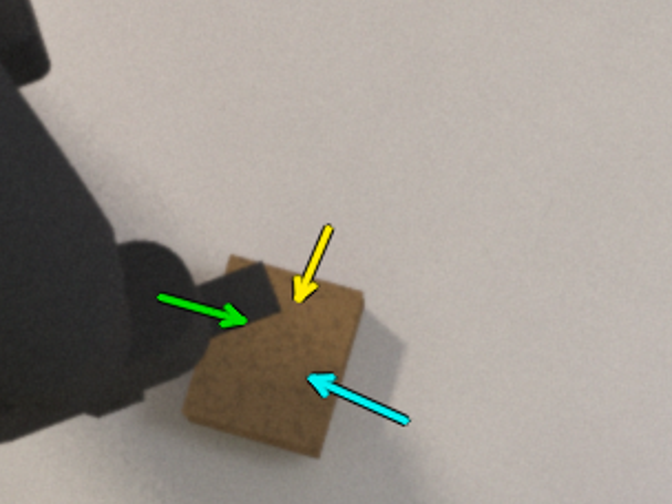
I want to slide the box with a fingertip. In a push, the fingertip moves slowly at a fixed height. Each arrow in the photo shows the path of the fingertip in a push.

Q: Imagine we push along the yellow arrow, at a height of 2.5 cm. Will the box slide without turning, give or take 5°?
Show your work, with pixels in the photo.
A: The push goes from [328, 228] to [298, 298].
In the photo, it goes mostly down.
The center of mass is at [275, 357].
The push's line passes through the center of mass.
Pushing down, through the center of mass, slides it with almost no turn.
Answer: Yes
